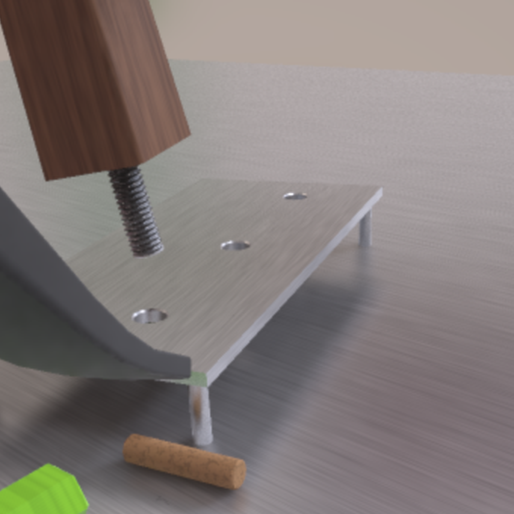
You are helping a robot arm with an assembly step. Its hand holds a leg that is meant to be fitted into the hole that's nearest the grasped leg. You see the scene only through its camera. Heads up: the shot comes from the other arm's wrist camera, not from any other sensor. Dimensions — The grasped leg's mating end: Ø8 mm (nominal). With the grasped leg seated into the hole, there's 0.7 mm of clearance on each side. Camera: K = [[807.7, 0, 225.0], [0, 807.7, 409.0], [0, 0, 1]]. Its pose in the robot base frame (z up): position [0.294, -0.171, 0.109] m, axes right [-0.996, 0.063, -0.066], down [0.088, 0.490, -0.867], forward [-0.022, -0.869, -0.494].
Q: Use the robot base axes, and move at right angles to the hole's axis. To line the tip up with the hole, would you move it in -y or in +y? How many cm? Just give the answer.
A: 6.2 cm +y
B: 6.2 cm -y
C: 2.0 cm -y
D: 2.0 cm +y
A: C
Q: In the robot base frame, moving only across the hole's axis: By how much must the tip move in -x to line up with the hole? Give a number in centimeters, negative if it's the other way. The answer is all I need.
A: -0.3
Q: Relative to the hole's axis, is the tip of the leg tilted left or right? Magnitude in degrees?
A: right, 10°
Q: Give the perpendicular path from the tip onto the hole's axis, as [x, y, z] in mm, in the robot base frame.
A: [2.7, -20.0, 0.0]
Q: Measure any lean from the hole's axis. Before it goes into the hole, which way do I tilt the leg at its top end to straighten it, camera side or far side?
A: Camera side
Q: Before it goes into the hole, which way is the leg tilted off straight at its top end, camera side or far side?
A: Far side
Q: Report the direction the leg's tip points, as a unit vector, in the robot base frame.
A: [-0.18, 0.04, -0.98]
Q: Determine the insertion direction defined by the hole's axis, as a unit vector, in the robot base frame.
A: [0.00, 0.00, -1.00]
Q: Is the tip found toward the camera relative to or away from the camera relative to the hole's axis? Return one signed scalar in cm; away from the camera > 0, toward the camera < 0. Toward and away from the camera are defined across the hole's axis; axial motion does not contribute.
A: -2.0
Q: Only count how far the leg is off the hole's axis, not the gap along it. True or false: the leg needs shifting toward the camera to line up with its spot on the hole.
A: False
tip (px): (148, 252)
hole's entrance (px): (150, 315)
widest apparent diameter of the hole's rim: 34 px
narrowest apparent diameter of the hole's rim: 13 px
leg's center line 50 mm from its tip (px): (80, 28)
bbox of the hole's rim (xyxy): [133, 309, 167, 322]
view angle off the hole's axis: 67°
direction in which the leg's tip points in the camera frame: [0.24, 0.86, 0.45]
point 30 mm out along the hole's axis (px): (137, 207)
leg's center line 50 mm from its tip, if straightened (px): (121, 21)
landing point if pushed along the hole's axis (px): (159, 345)
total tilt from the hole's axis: 10°
